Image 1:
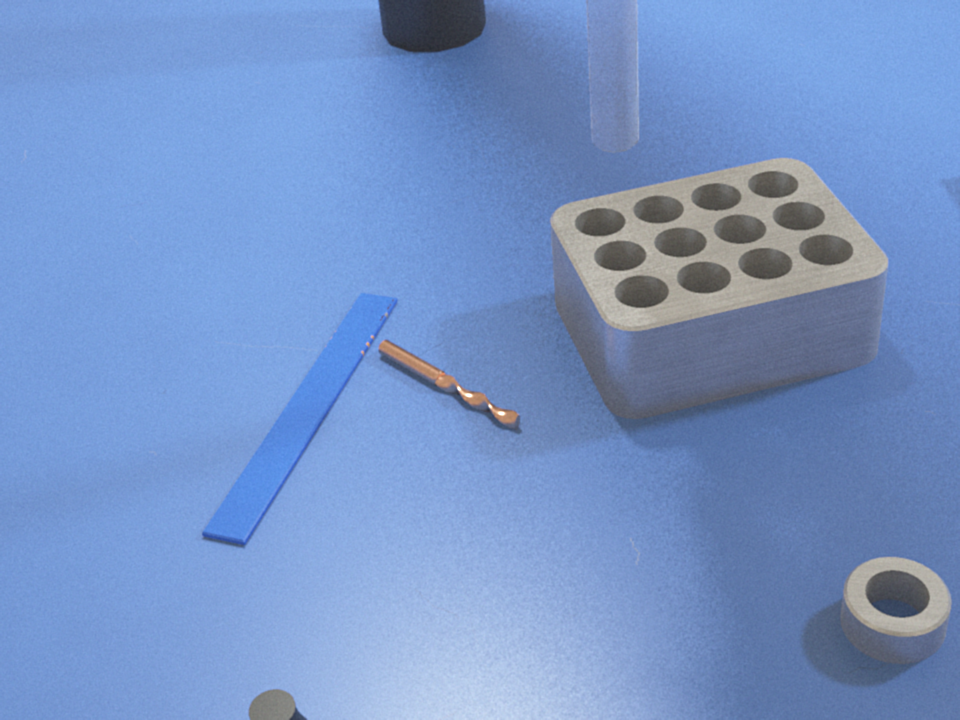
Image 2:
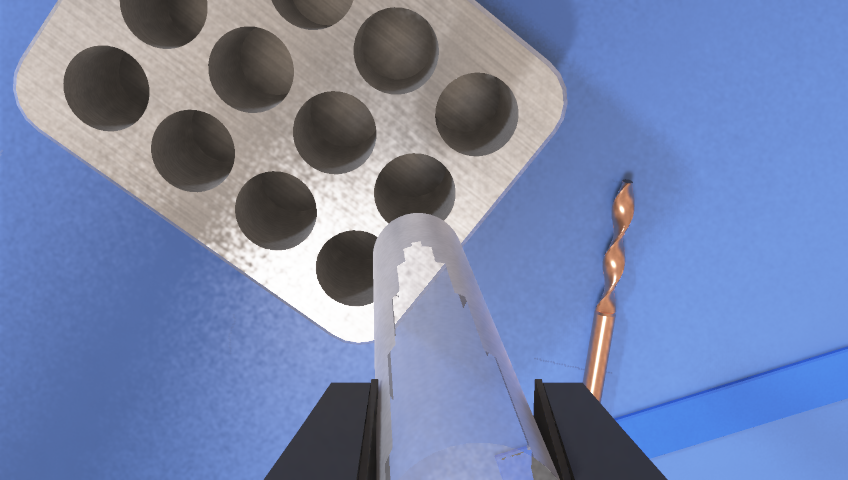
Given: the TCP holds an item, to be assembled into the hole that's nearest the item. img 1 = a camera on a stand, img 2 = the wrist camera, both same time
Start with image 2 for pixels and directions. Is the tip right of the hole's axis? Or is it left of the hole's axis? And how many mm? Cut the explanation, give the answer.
0 mm
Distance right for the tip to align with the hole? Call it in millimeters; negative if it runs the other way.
0
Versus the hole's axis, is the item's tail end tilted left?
no
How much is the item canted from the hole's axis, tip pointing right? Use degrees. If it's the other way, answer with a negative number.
-2.2
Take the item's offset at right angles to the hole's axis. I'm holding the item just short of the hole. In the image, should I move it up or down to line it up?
up
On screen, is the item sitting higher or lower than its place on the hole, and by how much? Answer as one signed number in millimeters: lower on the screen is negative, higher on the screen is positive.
-1 mm
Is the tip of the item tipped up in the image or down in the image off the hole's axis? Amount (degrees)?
1.5° down
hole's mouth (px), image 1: (620, 255)
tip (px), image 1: (615, 140)
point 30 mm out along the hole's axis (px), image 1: (618, 190)
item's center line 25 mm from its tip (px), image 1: (613, 80)
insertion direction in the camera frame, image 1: [0.08, 0.77, 0.63]
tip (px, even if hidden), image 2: (417, 255)
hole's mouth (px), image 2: (414, 193)
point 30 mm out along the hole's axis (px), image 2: (416, 223)
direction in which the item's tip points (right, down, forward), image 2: [-0.06, -0.24, 0.97]
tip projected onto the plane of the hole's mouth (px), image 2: (413, 197)
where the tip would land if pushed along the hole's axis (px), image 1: (618, 254)
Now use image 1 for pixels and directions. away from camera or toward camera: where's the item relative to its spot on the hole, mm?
away from camera, 1 mm
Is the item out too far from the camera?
Yes
